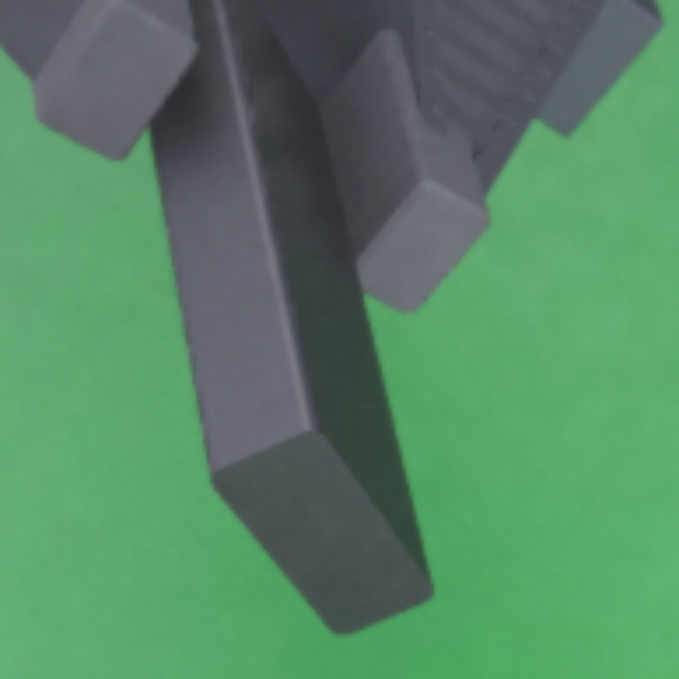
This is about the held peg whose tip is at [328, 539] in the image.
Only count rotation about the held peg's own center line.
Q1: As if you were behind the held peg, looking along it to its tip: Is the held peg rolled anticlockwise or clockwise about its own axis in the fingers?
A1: anticlockwise
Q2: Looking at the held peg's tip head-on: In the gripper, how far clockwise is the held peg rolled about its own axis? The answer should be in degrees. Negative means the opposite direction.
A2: 29
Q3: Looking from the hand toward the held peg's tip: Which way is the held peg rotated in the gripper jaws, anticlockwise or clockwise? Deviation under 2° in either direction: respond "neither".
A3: anticlockwise
